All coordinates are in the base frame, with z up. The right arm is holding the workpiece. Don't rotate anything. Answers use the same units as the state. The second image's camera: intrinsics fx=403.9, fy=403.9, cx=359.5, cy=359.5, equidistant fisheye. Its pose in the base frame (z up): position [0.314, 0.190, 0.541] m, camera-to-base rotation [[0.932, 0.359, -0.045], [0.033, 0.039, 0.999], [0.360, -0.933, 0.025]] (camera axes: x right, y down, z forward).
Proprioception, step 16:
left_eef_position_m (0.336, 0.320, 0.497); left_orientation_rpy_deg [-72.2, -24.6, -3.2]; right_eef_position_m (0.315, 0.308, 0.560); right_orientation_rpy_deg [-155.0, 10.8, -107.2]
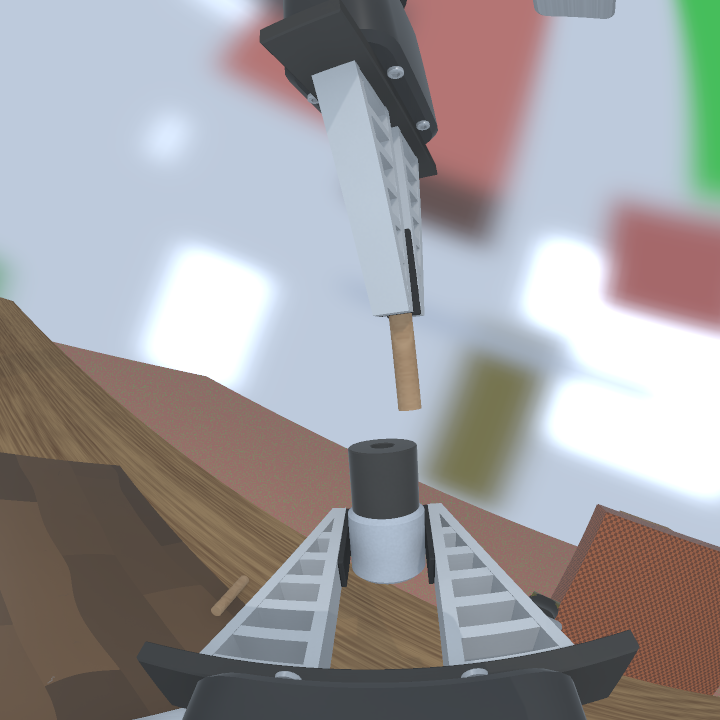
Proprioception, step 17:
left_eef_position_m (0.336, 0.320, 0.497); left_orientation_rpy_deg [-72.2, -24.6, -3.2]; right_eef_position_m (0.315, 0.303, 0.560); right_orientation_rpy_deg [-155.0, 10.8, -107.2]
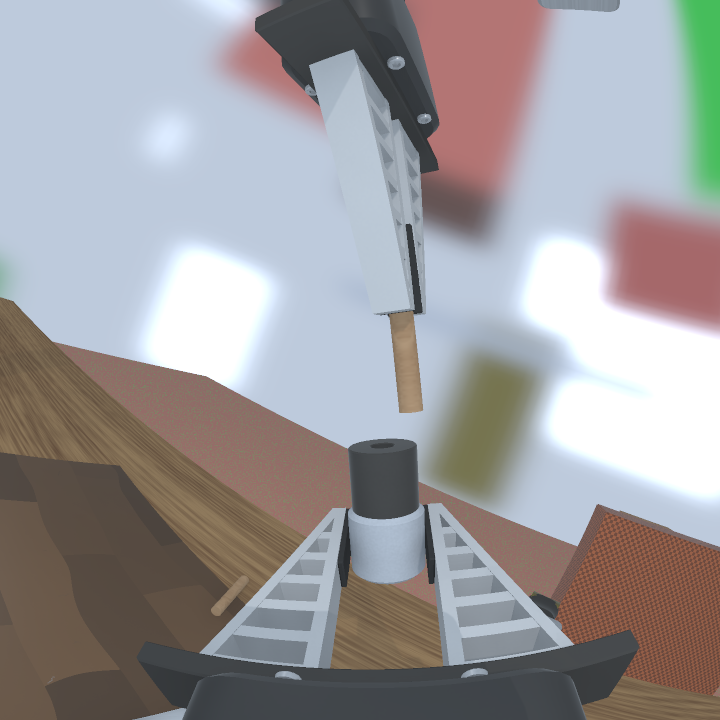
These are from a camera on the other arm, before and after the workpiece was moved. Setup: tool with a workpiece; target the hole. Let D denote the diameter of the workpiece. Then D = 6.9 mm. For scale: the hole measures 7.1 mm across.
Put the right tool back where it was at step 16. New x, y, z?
(0.315, 0.308, 0.560)
